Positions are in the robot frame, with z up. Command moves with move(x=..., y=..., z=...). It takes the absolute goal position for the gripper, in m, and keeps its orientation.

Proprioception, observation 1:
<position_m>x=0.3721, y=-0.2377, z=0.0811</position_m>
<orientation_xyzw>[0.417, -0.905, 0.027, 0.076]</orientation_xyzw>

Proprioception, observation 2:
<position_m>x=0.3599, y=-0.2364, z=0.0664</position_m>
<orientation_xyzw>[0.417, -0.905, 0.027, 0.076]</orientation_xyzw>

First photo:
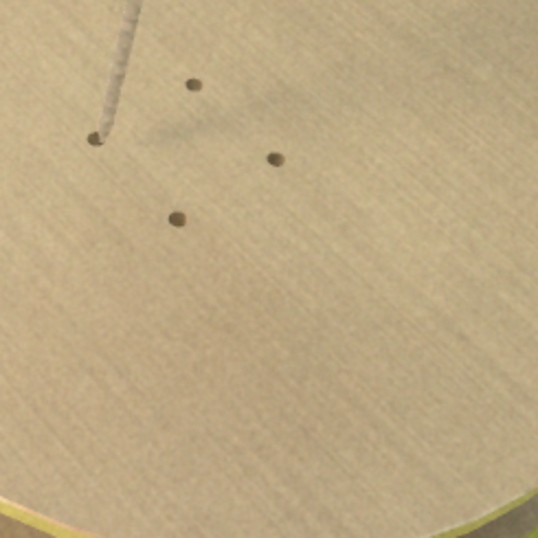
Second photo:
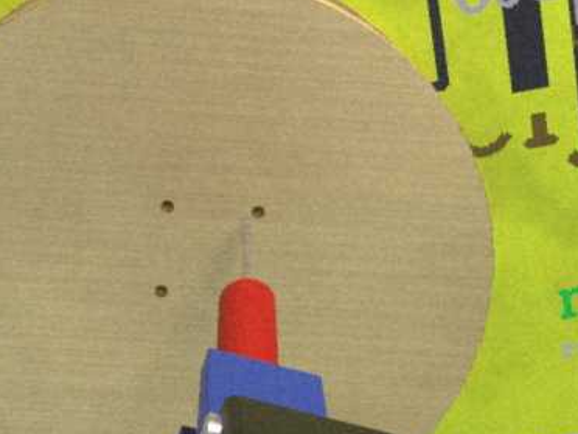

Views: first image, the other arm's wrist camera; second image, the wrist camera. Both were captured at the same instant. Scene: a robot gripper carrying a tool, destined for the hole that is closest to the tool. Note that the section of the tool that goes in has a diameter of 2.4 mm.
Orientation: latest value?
[0.417, -0.905, 0.027, 0.076]
